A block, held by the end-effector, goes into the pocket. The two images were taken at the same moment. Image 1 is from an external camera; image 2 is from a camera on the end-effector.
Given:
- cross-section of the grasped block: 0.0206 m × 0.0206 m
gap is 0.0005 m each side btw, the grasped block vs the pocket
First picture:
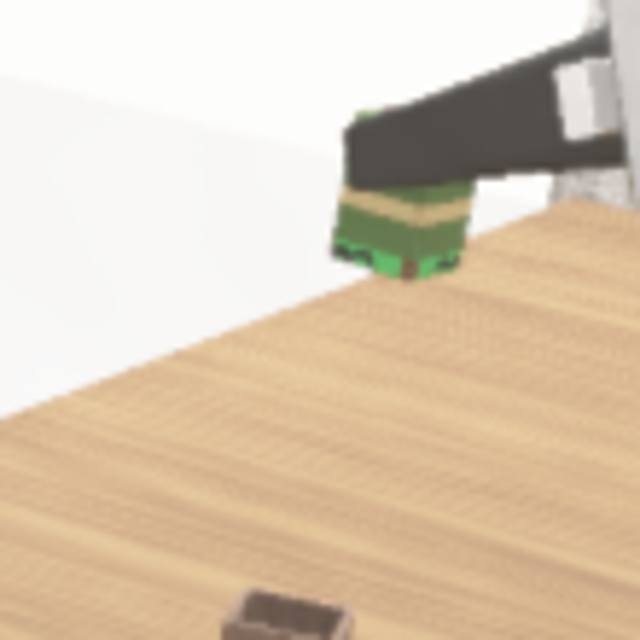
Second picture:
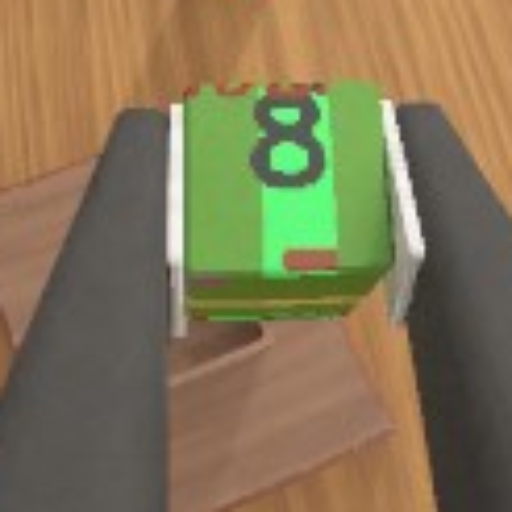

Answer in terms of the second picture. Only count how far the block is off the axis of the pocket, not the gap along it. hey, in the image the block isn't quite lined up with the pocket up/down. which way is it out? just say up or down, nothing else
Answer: down
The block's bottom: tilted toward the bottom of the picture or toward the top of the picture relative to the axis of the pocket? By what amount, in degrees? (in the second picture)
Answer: 0 degrees
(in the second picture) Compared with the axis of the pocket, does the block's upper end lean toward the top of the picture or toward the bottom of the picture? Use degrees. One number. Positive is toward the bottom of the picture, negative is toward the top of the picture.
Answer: 0
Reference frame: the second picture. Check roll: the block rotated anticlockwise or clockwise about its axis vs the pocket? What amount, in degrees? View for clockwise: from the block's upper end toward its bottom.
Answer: Clockwise, 23 degrees
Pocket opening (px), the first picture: x=290, y=614
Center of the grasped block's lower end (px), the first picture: x=393, y=264
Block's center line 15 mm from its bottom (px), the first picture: x=407, y=192
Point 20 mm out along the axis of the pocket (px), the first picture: x=307, y=526
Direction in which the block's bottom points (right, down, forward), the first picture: [-0.12, 0.87, 0.47]
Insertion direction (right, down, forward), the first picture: [-0.12, 0.88, 0.47]
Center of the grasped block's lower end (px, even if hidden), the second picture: x=267, y=242
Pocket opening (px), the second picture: x=194, y=311
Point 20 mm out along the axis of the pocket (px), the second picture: x=195, y=294
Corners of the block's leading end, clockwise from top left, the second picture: x=191, y=173, x=338, y=170, x=347, y=312, x=191, y=317
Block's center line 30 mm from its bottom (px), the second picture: x=287, y=175
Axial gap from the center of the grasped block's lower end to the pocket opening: 76.3 mm
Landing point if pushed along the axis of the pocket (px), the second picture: x=238, y=327
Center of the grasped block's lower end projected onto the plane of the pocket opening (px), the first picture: x=326, y=611
